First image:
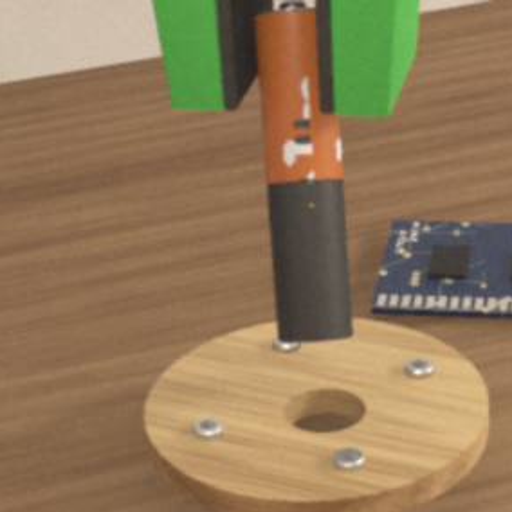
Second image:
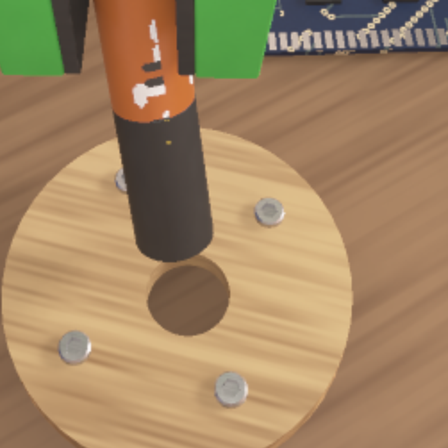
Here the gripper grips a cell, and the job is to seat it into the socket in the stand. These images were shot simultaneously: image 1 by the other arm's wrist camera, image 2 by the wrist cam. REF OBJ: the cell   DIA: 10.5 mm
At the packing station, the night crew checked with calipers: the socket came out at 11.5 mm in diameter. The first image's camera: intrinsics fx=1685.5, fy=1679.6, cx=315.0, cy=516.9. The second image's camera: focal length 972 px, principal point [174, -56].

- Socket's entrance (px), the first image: [324, 410]
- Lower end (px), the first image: [315, 340]
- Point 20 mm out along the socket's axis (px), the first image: [318, 282]
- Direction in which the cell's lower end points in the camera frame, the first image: [0.07, 0.98, 0.17]
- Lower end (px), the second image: [174, 237]
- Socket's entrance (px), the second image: [187, 293]
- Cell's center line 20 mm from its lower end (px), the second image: [154, 109]
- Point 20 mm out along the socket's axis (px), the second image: [185, 228]
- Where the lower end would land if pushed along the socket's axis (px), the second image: [176, 264]
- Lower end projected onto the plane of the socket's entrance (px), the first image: [318, 394]
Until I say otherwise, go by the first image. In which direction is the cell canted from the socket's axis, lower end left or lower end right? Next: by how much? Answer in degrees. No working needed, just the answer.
1° right
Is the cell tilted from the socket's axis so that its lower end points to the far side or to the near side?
Near side
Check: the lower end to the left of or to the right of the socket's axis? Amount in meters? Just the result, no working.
0.0008 m left
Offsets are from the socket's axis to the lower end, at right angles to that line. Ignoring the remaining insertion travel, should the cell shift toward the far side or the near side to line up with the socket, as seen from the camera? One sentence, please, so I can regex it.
It should shift toward the near side.
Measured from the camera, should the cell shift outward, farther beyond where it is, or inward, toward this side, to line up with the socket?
Inward
